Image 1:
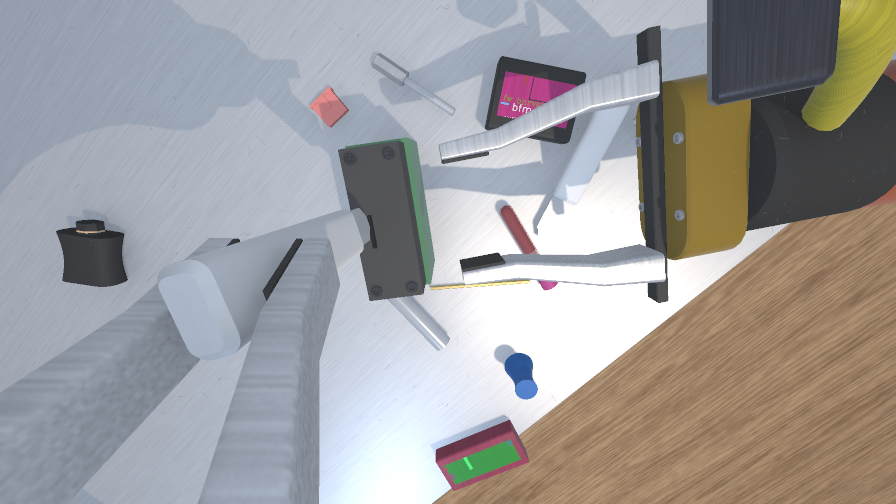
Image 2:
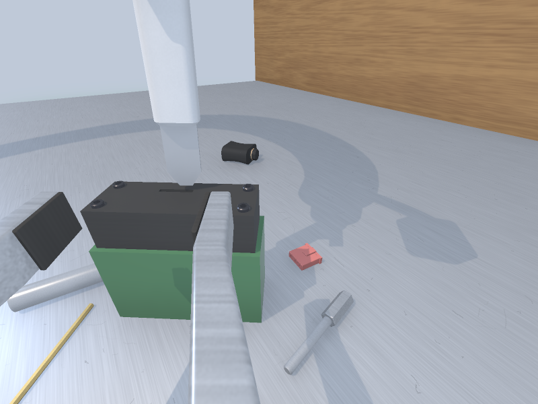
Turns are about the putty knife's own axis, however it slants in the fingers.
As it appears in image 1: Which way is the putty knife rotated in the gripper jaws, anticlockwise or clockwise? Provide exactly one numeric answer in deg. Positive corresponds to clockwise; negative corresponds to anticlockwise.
-16

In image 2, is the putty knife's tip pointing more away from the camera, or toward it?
away
